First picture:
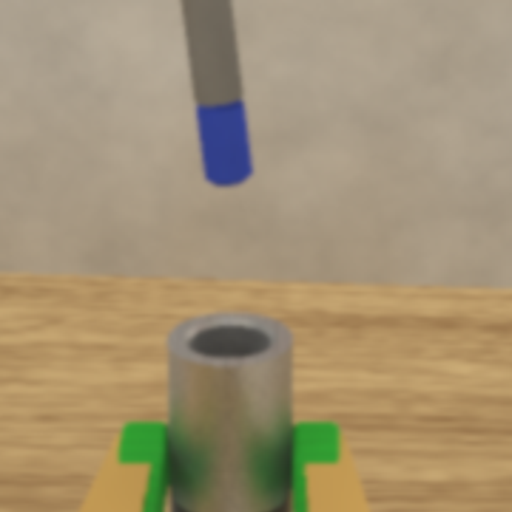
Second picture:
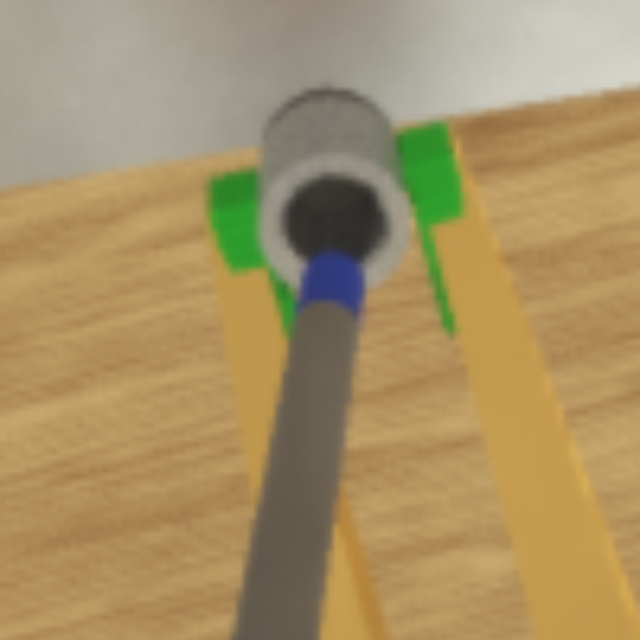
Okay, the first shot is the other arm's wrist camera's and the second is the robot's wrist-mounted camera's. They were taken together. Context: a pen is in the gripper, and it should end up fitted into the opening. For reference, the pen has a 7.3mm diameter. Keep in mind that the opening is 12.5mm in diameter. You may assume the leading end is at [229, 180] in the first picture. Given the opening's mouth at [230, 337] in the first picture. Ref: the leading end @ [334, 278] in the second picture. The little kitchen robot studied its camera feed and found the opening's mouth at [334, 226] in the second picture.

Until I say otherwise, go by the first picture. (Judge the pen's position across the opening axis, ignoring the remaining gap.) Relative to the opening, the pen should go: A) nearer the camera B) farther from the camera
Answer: A
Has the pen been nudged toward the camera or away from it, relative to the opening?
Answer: Away from it
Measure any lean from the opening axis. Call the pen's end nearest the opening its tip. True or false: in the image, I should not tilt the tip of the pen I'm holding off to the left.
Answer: False
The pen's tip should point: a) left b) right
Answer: a
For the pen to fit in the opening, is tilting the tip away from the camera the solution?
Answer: No
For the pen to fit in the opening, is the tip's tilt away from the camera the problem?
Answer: Yes
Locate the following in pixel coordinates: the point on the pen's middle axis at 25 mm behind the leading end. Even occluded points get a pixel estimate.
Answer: [208, 17]
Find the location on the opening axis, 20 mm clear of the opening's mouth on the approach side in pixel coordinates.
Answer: [229, 209]
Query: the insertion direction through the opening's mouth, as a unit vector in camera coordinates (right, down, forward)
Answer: [0.00, 0.99, 0.14]
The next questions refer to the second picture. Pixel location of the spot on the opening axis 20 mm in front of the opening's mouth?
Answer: [339, 286]
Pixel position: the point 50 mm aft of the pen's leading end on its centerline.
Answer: [294, 522]
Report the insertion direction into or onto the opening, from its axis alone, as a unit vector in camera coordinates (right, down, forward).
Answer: [-0.02, -0.24, 0.97]
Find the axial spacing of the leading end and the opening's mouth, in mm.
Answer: 23.7 mm
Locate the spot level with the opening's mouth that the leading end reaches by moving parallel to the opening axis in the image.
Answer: [329, 206]
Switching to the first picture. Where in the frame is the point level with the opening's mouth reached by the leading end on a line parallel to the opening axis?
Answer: [230, 330]
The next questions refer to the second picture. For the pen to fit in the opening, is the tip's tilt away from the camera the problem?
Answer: No
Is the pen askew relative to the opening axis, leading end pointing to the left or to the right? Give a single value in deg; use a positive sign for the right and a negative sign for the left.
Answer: 5.9
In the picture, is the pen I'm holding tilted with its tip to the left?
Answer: No
